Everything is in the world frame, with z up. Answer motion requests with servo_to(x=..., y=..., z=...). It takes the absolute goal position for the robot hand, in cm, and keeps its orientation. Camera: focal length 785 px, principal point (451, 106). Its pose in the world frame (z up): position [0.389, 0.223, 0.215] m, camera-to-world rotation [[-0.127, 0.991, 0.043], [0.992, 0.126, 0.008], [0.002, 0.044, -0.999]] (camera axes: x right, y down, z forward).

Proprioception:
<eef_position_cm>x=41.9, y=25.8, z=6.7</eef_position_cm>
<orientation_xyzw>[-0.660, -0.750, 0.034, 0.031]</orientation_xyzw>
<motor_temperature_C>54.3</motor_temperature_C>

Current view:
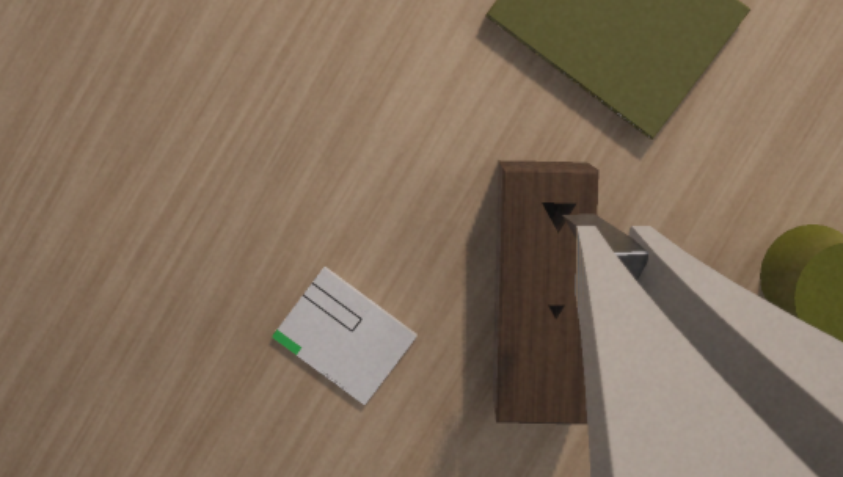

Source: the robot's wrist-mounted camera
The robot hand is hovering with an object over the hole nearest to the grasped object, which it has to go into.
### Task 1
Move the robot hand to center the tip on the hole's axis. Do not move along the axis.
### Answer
servo_to(x=42.2, y=25.8, z=6.7)
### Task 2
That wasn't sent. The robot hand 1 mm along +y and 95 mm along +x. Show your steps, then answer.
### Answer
Now at x=41.9, y=25.8, z=6.7
Move by x=9.5, y=0.1, z=0.0
x: 41.9 + 9.5 = 51.4
y: 25.8 + 0.1 = 25.9
z: 6.7 + 0.0 = 6.7
=> servo_to(x=51.4, y=25.9, z=6.7)
